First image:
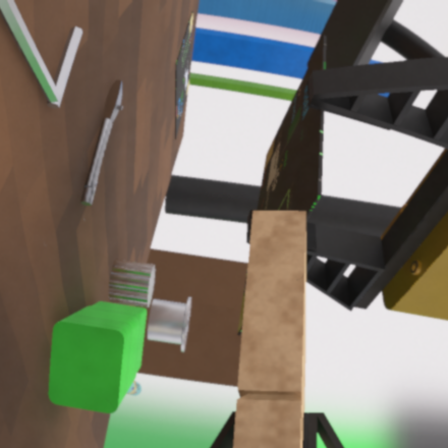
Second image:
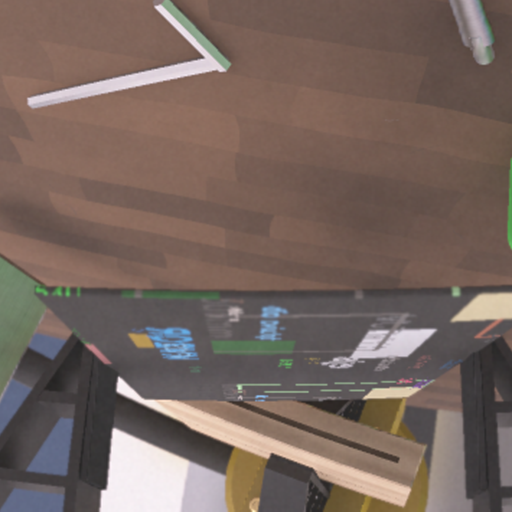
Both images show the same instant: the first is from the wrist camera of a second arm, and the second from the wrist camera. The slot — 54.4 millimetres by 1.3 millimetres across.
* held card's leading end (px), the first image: (273, 275)
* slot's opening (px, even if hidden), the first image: (284, 294)
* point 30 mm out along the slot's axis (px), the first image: (289, 196)
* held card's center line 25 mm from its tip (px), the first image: (281, 207)
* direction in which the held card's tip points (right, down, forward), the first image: [-0.04, 0.73, -0.68]
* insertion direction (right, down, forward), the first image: [-0.02, 0.85, -0.53]
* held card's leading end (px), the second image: (276, 398)
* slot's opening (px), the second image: (275, 416)
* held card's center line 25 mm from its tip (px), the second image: (281, 381)
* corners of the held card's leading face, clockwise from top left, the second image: (150, 395), (400, 393), (401, 397), (150, 399)
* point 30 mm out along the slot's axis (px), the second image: (252, 385)
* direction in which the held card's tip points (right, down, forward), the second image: [-0.06, 0.46, 0.89]
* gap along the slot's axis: 5 mm
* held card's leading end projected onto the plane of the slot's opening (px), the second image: (279, 403)
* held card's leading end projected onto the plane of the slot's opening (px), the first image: (272, 294)
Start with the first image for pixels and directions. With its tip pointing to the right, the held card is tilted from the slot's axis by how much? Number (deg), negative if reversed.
-2
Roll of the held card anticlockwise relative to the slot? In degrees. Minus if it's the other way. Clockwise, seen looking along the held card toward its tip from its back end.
23
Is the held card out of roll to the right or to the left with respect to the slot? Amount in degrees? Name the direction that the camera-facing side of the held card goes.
23° right
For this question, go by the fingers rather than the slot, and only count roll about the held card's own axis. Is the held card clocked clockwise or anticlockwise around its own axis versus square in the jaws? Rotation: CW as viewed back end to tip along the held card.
anticlockwise
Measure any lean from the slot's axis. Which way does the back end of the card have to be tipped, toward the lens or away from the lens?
Toward the lens
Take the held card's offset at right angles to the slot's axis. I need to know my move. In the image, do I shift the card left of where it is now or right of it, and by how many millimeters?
Right of it, 3 mm
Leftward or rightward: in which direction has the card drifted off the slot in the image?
Leftward
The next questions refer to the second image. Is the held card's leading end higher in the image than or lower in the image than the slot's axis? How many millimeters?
3 mm higher
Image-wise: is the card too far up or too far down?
Too far up
